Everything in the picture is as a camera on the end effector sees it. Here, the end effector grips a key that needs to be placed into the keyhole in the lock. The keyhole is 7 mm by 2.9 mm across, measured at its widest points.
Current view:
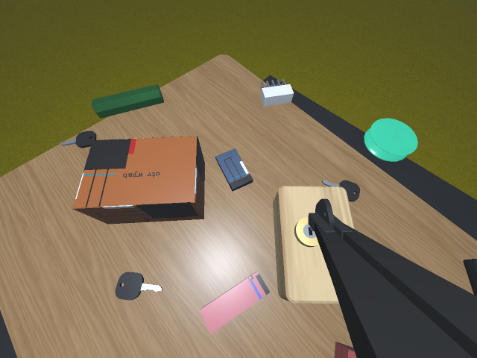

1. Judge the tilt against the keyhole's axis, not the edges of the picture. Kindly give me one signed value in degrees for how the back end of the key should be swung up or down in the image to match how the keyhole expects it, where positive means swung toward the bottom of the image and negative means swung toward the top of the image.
+2°
